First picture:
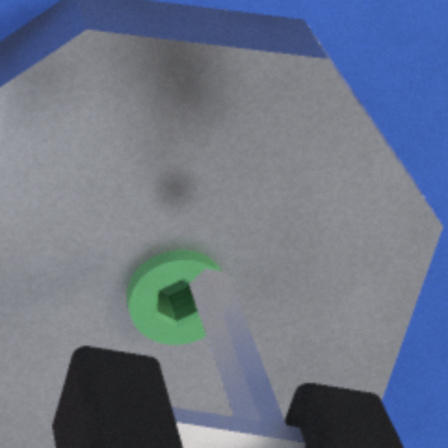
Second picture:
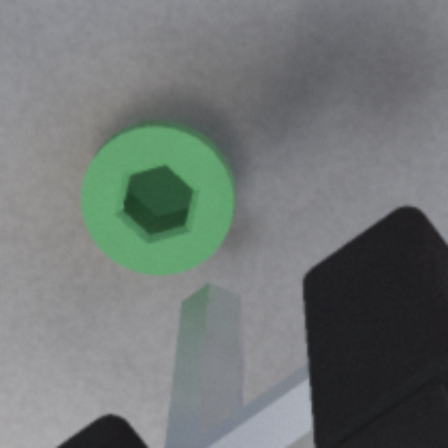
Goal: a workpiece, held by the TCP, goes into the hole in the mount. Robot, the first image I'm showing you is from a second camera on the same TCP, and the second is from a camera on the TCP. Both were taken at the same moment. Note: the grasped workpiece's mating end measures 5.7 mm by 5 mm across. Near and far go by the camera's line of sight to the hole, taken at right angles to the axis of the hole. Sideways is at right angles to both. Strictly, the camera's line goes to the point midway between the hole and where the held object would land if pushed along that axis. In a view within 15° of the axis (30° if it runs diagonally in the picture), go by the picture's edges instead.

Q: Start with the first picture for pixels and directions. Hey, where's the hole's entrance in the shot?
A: (179, 303)
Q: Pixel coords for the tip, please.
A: (210, 286)
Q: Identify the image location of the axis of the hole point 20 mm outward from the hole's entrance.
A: (209, 392)
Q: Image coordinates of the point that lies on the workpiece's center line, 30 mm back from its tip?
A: (259, 422)
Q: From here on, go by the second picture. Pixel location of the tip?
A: (213, 313)
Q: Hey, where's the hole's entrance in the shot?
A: (157, 201)
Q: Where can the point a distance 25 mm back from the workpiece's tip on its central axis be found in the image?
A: (205, 427)
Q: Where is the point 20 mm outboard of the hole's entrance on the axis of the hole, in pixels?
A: (130, 266)
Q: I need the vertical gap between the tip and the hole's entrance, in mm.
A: 9.7 mm
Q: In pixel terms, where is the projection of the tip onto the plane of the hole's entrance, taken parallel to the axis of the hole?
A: (221, 279)
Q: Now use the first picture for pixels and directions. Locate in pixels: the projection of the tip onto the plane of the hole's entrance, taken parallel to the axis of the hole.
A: (196, 245)
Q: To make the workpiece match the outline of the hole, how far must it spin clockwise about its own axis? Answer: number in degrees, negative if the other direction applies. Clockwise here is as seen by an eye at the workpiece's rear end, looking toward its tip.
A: 20
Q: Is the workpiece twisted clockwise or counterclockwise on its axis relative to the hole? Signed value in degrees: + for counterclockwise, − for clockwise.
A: 20
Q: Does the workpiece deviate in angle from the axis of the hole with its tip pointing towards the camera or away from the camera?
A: away
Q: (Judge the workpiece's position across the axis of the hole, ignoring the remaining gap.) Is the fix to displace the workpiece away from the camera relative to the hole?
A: Yes
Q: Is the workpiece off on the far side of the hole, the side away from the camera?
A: No
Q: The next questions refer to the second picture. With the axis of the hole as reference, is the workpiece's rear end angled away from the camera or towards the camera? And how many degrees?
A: 0°
